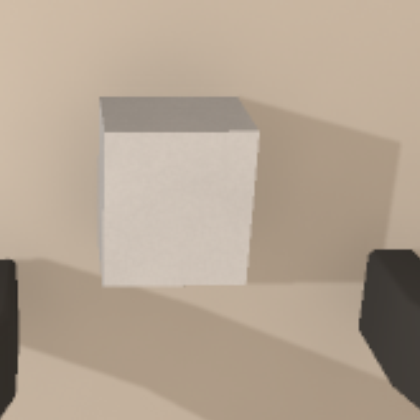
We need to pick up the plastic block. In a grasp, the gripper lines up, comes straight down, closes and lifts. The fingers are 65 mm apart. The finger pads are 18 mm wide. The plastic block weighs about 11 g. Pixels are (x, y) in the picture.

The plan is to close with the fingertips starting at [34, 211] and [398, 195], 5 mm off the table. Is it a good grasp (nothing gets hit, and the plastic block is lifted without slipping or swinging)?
Yes
